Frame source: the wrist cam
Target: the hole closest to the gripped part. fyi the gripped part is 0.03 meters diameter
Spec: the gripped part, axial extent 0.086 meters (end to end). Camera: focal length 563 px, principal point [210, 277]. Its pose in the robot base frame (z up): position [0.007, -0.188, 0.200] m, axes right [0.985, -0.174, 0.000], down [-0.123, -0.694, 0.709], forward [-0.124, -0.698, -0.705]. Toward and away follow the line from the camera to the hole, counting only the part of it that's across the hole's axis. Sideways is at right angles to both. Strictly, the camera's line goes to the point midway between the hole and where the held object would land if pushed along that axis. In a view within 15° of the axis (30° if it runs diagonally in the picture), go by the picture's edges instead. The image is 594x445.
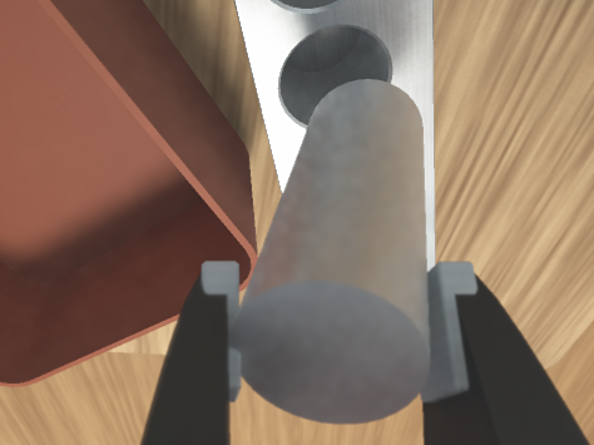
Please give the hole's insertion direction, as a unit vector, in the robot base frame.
[0.00, 0.00, -1.00]

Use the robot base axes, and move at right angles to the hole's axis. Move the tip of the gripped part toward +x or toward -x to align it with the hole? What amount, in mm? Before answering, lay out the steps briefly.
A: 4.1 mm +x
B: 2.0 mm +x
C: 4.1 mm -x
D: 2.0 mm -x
Move to the right ≈ -2.8 mm, along [0.96, 0.28, 0.00]
Move further from the camera ≈ -5.0 mm, along [0.28, -0.96, 0.00]
x: -2.8 × 0.96 + -5.0 × 0.28 = -4.1 mm
Final answer: C

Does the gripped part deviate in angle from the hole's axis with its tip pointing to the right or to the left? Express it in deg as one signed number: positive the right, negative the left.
11

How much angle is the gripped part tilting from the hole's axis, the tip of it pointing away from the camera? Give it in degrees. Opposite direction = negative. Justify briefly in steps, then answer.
Tip at [363, 135]
50 mm back along its center line: [346, 234]
If it were straight, that would be at [410, 264]
The difference has a component of 40.3 px nearer to the camera
At about 3.49 px/mm, that's 40.3 / 3.49 = 11.5 mm
Its back end leans asin(11.5 / 50) = 13° that way, so its tip points further from the camera
Final answer: 13

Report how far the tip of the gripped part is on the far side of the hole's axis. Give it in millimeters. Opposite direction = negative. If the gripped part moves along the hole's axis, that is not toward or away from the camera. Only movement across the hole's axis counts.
5.0

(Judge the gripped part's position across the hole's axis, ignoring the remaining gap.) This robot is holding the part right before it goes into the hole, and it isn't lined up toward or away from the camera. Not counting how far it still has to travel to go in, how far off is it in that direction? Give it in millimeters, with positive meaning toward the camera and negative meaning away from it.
-5.0 mm

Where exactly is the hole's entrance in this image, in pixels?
[334, 82]

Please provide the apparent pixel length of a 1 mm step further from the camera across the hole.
3.1

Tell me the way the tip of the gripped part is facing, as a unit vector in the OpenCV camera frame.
[0.28, -0.59, 0.76]

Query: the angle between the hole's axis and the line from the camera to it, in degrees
28

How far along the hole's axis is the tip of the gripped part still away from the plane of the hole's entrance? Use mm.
23.7 mm

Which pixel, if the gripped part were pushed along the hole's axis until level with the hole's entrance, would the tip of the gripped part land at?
[348, 93]
